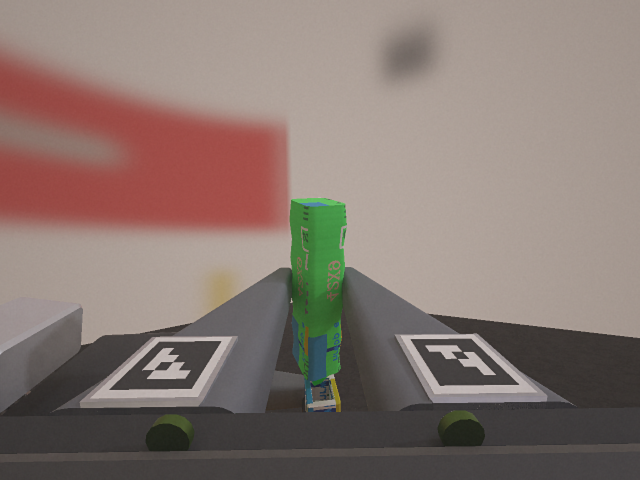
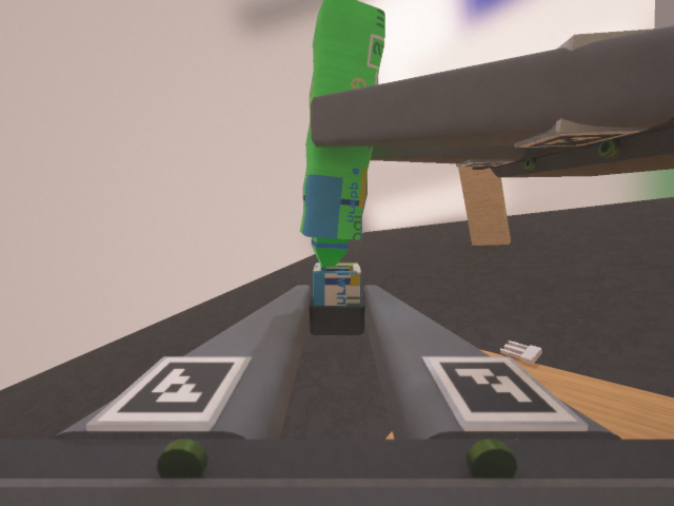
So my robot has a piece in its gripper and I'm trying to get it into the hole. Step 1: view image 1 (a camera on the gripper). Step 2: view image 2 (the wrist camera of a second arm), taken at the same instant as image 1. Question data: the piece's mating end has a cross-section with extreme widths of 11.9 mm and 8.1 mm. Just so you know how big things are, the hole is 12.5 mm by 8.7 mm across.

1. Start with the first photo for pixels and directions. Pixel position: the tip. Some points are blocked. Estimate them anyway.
[315, 380]
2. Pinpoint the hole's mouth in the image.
[321, 388]
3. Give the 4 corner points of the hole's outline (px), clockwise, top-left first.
[310, 379], [328, 377], [333, 398], [312, 401]
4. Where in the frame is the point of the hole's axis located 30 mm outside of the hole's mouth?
[320, 326]
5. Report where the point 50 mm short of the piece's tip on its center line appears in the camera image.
[316, 279]
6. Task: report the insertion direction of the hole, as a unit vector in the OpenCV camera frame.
[0.01, 0.98, 0.20]
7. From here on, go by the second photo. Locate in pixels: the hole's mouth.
[337, 267]
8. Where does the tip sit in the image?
[327, 265]
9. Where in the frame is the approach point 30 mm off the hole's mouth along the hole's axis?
[337, 187]
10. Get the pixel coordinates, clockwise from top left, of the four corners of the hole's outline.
[321, 264], [352, 264], [353, 270], [320, 270]
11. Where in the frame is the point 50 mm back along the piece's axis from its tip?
[340, 122]
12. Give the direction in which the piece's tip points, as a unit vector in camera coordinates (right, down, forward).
[-0.10, 0.97, 0.21]
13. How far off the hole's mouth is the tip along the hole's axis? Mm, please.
1 mm
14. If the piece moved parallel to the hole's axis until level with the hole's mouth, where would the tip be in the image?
[327, 269]
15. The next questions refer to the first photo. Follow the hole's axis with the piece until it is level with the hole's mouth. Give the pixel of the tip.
[315, 382]
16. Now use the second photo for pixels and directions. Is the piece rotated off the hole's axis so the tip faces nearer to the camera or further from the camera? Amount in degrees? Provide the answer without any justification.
nearer, 1 degree
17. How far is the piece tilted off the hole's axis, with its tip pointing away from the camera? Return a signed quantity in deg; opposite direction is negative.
-1
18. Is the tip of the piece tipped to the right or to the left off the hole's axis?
left
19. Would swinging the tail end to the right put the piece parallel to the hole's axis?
no
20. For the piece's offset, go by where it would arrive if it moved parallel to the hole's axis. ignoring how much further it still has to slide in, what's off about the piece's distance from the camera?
it's too close
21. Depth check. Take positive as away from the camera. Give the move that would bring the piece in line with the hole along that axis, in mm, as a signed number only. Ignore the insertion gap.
+2
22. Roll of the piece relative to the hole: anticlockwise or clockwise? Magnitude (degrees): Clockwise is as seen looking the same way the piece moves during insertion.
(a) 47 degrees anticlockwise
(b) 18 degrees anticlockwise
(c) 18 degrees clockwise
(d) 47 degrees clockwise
b
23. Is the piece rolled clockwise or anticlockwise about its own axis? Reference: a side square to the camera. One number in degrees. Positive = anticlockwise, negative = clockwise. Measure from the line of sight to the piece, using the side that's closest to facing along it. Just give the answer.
17
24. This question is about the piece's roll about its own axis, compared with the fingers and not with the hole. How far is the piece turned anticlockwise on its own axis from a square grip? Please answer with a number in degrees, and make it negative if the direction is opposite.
24
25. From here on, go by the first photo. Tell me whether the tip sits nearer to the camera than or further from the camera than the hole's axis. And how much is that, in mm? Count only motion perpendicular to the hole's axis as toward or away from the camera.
further, 3 mm
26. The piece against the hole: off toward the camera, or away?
away
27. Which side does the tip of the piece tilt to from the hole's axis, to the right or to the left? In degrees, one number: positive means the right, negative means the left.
-1
